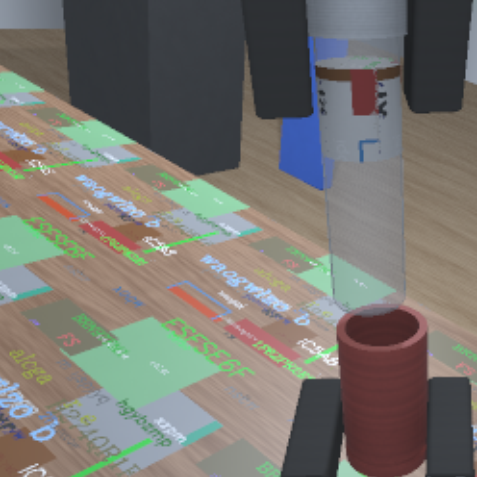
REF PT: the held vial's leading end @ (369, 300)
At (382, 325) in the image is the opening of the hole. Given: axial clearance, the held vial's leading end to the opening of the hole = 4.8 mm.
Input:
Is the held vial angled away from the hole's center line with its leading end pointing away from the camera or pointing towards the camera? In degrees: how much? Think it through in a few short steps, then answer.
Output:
If it were straight, the held vial would be seen about 60° from end-on
It's seen about 63° from end-on
Its rear end leans 63 - 60 = 3° away from the camera, so its leading end points towards the camera
So: Towards, 3°

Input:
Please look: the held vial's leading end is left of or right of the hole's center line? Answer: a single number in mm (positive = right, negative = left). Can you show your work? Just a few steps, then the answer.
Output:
Leading end at (369, 300), hole at (382, 325)
Gap along the axis ≈ 4.8 mm
Pushed straight in, it lands at (370, 320)
Its miss has a component of 11.0 px left
Scale that way ≈ 4.87 px/mm
Offset = 11.0 / 4.87 = 2.3 mm
So: -2.3

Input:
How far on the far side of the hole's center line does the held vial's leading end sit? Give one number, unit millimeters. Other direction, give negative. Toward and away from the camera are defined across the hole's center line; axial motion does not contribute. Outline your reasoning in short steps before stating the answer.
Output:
Leading end at (369, 300), hole at (382, 325)
Gap along the axis ≈ 4.8 mm
Pushed straight in, it lands at (370, 320)
Its miss has a component of 6.0 px away from the camera
Scale that way ≈ 2.52 px/mm
Offset = 6.0 / 2.52 = 2.4 mm
So: 2.4
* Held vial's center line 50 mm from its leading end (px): (356, 42)
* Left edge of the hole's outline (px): (344, 327)
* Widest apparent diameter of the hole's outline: 74 px
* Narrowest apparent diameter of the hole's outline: 39 px
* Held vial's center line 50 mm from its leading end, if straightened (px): (356, 43)
